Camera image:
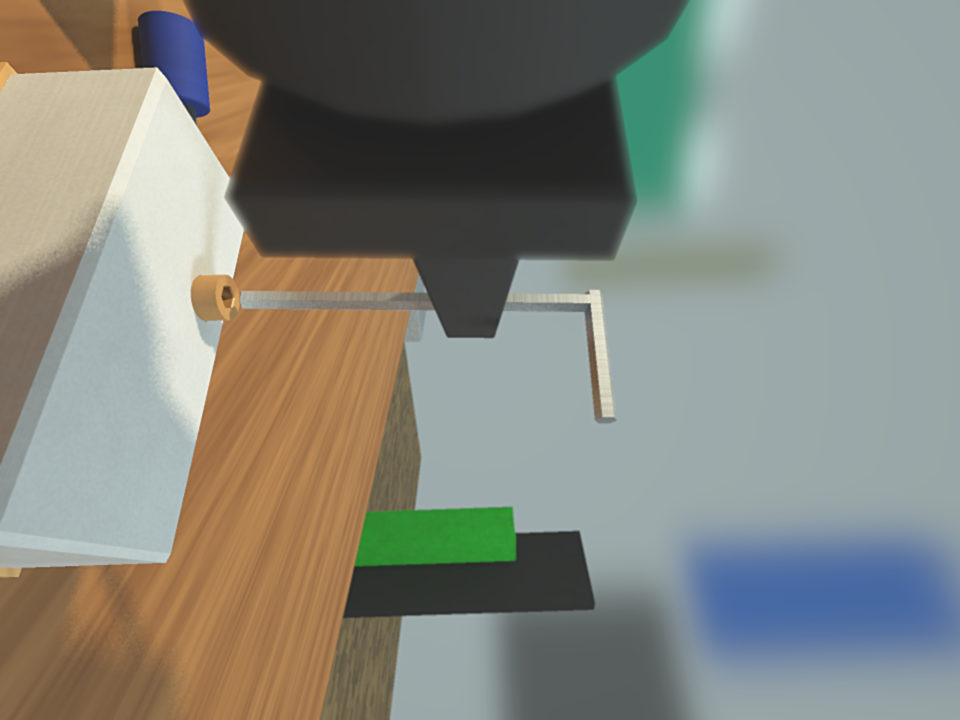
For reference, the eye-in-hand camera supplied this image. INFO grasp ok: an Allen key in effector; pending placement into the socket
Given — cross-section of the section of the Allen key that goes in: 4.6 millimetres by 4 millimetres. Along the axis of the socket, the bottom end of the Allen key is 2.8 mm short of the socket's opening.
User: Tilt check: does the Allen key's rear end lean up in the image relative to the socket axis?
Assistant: no
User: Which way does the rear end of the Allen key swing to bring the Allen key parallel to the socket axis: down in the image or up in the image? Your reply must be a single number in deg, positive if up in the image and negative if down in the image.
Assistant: 3
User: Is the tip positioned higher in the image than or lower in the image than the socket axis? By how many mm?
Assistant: lower, 0.7 mm
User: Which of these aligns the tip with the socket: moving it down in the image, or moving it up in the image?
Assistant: up
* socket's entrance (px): (228, 297)
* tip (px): (243, 299)
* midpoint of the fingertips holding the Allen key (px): (471, 316)
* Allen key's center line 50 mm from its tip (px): (458, 302)
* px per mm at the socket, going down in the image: 4.4
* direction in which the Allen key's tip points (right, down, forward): [-1.00, -0.01, 0.01]
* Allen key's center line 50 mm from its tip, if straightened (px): (458, 291)
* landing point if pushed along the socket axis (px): (230, 300)
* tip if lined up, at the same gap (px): (240, 296)
